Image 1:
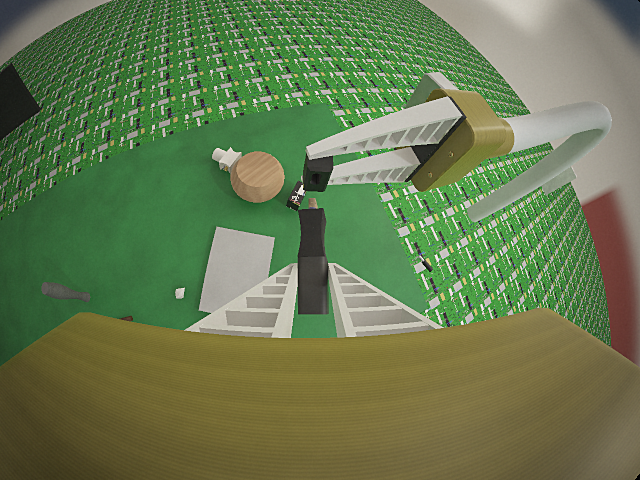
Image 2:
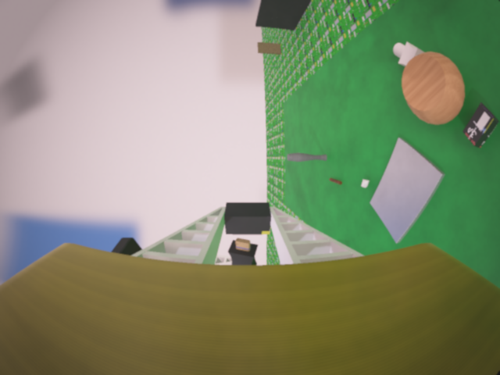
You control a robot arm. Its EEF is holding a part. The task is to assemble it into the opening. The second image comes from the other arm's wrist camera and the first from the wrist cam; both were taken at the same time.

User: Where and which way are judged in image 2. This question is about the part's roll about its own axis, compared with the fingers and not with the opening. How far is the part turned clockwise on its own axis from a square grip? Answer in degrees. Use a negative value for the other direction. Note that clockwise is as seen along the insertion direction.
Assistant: -7
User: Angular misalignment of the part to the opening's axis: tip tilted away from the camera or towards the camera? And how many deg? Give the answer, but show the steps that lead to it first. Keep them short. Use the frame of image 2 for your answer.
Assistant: Tip at (243, 240)
30 mm back along its center line: (243, 262)
If it were straight, that would be at (243, 262)
The difference has a component of 0.0 px away from the camera
At about 0.85 px/mm, that's 0.0 / 0.85 = 0.0 mm
Its back end leans asin(0.0 / 30) = 0° that way
Answer: 0 degrees
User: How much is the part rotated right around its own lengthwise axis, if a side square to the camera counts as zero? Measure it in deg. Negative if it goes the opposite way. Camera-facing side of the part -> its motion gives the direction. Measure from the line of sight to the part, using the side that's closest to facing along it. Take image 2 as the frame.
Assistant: -16
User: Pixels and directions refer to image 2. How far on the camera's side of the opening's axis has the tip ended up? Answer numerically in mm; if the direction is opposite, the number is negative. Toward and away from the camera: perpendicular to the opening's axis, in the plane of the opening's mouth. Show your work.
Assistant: Image 2: tip at (243, 240), opening at (242, 227)
Image 1: tip at (312, 201), opening at (315, 179)
Let g be the gap along the axis, d the offset away from image 2's camera, and s the offset to the right in image 2
s ≈ 0.1 mm
In image 2 it looks 10.7 mm out along the axis: 0.73 g - 0.68 d = 10.7
In image 1 it looks -2.0 mm across the axis (right is positive): -0.98 d - 0.18 s = -2.0
Solving: g = 16.5 mm, d = 2.0 mm
Answer: -2.0
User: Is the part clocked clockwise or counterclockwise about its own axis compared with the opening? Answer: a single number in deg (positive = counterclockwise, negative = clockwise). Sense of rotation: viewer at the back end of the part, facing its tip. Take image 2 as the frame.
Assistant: 14
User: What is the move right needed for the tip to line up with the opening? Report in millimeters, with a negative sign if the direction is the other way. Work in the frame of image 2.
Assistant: -0.1
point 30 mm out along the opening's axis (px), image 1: (316, 222)
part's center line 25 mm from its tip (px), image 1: (313, 240)
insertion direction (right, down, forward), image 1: [-0.01, -0.96, 0.29]
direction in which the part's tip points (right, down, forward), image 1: [-0.01, -0.96, 0.29]
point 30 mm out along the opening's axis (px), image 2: (243, 253)
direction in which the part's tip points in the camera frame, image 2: [0.00, -0.86, -0.51]
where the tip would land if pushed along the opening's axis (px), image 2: (242, 225)
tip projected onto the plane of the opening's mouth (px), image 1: (312, 179)
